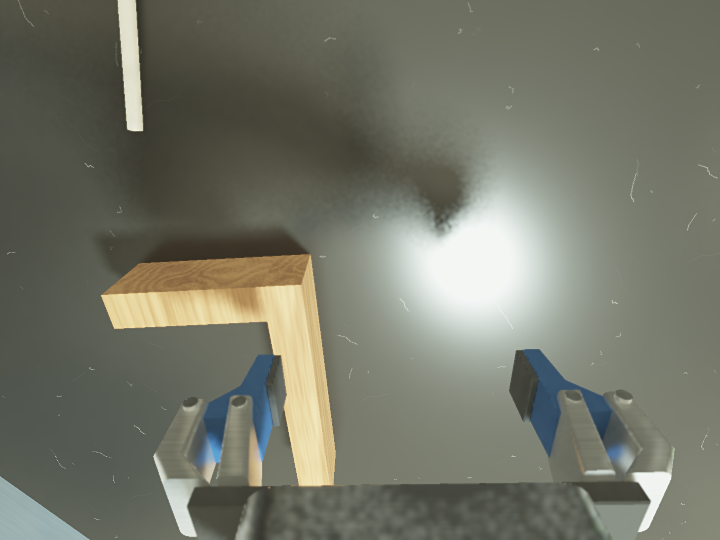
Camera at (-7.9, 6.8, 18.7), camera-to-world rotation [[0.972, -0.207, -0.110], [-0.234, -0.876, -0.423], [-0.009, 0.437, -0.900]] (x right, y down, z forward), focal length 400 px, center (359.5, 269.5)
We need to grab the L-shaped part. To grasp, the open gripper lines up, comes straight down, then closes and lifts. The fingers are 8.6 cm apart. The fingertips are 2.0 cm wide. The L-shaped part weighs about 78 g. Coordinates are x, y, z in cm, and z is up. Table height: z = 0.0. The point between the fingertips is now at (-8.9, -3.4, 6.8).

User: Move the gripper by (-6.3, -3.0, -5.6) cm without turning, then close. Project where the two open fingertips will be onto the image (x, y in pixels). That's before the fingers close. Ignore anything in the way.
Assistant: (210, 368) and (365, 366)

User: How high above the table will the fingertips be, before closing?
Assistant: 1.2 cm

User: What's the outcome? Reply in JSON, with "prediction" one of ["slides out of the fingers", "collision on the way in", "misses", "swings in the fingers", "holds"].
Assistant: {"prediction": "holds"}
